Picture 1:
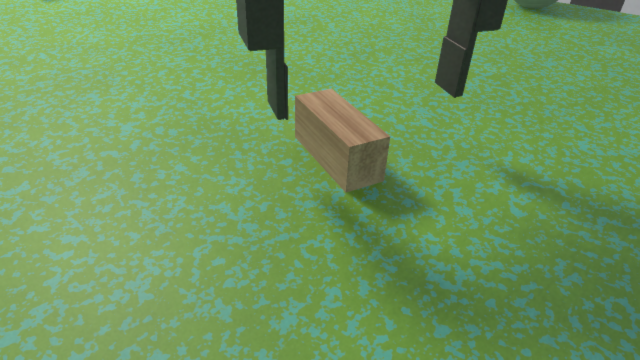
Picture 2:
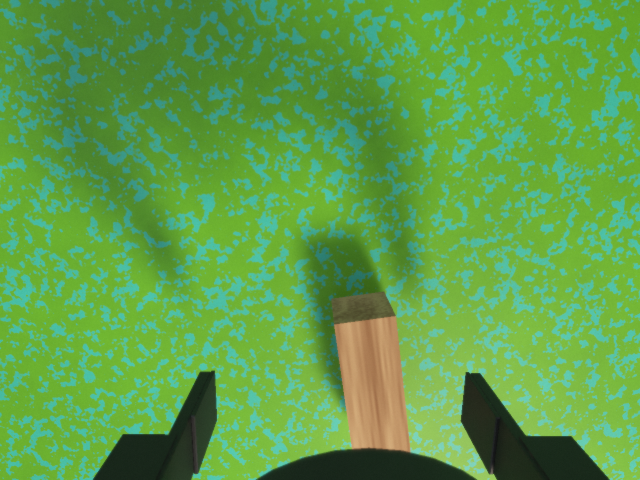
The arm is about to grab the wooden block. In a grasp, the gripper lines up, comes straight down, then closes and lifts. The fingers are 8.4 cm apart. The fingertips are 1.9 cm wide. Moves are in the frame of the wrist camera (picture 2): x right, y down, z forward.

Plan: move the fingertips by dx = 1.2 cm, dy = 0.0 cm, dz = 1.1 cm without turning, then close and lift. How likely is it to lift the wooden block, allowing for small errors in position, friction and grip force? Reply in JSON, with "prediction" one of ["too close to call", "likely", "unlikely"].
{"prediction": "likely"}
